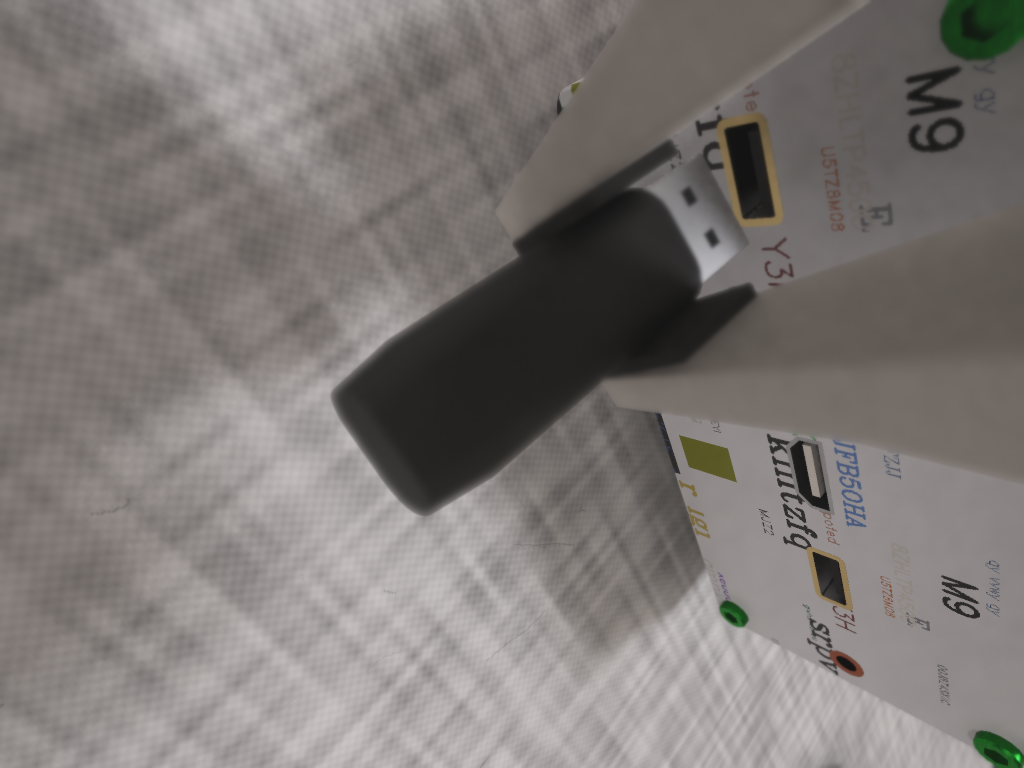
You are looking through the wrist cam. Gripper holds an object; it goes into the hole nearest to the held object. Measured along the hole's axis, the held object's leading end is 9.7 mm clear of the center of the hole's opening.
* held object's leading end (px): (711,205)
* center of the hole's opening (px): (750,173)
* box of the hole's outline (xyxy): [723, 121, 776, 219]
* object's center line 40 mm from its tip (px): (467,388)
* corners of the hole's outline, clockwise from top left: (723,128), (758,121), (776,217), (742,219)
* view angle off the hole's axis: 36 deg
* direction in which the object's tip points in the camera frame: [0.69, -0.54, 0.49]
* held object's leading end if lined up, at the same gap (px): (706,205)
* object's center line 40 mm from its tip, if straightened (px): (459,395)
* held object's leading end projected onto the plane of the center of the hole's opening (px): (755,172)
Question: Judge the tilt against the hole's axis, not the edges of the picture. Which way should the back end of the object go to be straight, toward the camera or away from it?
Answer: Away from the camera, by 3°.
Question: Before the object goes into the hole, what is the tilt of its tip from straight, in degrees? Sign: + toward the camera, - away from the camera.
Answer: -3°
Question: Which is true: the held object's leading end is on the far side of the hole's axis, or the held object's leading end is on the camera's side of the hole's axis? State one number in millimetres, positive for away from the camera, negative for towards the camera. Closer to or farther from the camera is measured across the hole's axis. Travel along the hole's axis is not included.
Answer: -1
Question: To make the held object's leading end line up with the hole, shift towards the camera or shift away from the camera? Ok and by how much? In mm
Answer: away, 1 mm
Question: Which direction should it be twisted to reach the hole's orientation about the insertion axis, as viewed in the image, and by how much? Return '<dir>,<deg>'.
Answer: clockwise,19
